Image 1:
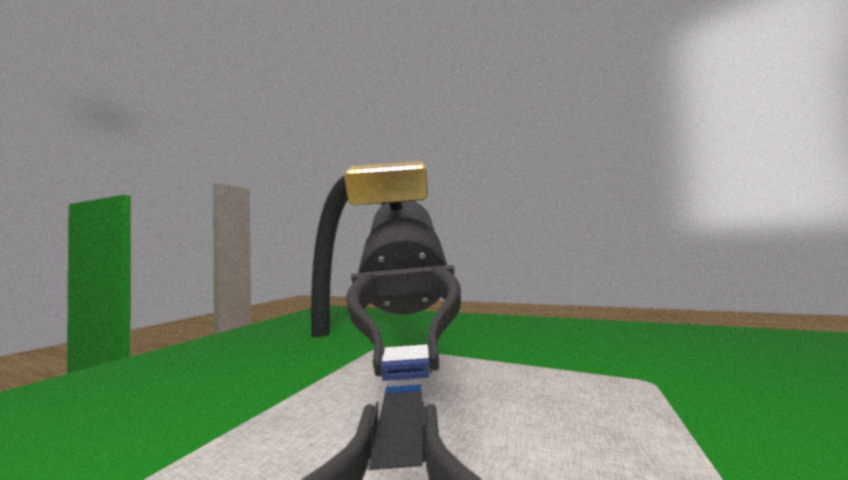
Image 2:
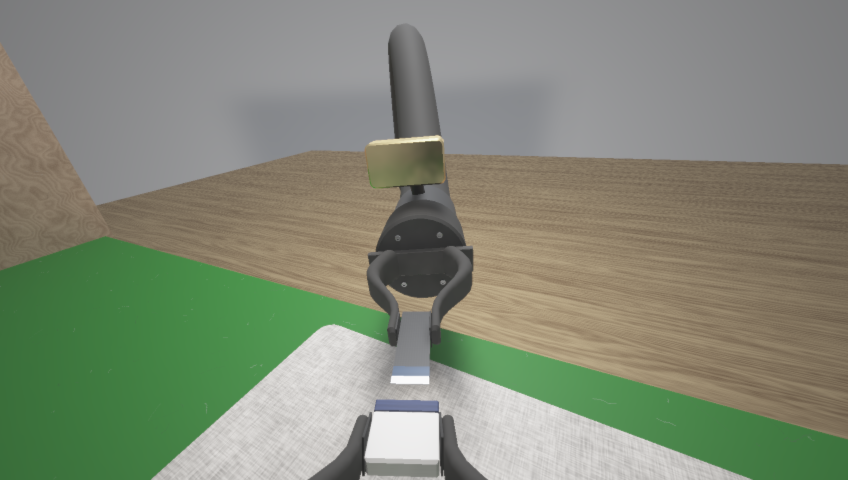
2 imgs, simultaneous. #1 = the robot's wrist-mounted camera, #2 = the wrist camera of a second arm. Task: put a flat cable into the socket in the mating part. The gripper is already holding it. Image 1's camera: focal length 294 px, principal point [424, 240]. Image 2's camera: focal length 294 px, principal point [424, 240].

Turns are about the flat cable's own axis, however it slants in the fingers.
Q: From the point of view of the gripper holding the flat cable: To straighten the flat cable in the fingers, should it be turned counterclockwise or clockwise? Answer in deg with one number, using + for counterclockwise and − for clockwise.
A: -4
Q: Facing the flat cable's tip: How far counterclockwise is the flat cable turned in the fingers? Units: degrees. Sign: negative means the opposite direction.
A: -4
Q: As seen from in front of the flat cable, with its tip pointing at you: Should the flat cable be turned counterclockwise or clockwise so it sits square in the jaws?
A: Counterclockwise
